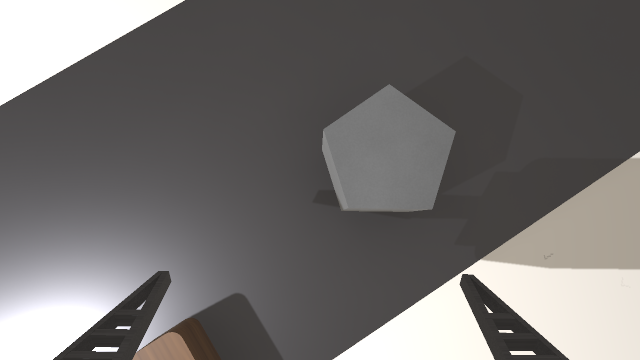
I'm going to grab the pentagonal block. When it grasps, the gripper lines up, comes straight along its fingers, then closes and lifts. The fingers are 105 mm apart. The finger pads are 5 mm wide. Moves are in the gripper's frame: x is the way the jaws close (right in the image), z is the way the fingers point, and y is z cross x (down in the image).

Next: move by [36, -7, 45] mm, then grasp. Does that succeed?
Yes

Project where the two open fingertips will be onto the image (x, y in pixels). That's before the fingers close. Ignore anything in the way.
[280, 196] and [505, 199]

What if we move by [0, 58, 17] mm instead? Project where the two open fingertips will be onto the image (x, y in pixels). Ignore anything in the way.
[206, 342] and [423, 344]
